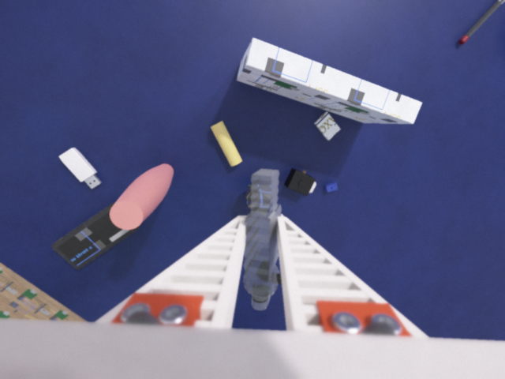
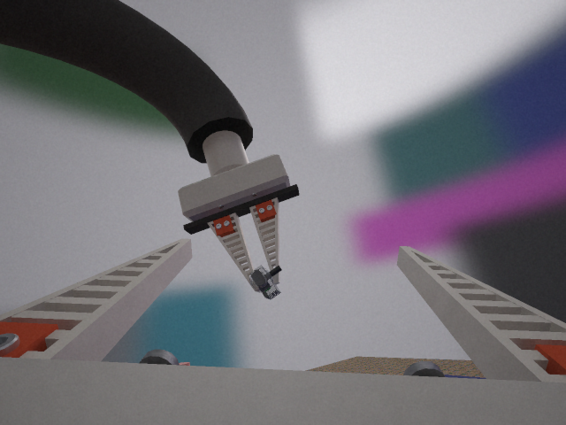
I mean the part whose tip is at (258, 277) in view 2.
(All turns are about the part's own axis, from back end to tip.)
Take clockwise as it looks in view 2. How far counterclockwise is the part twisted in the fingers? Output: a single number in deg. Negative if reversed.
14
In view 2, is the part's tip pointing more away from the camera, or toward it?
Toward
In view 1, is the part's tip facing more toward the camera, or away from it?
Away
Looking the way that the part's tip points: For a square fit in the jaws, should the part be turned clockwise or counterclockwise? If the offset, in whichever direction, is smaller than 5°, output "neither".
Counterclockwise
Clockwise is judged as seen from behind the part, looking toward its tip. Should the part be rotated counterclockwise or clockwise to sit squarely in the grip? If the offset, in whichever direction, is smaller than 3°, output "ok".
Counterclockwise
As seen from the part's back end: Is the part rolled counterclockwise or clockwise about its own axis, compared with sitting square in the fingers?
Clockwise
